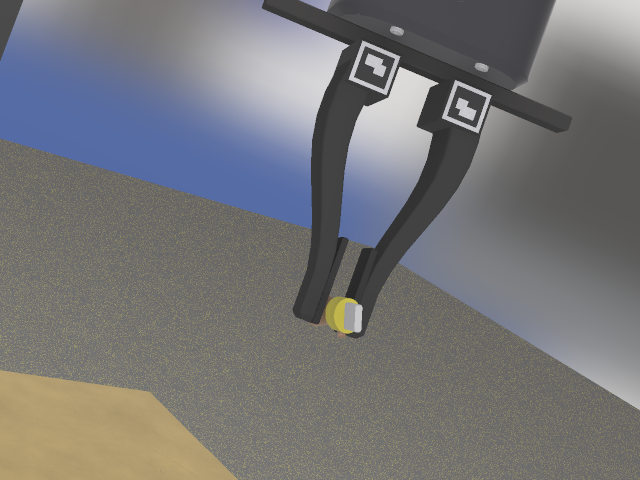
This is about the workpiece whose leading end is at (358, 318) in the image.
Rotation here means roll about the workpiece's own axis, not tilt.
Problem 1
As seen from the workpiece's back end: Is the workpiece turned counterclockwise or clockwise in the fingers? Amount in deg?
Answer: Clockwise, 17.5 degrees

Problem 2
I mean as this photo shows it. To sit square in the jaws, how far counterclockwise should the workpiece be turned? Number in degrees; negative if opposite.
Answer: -17.5
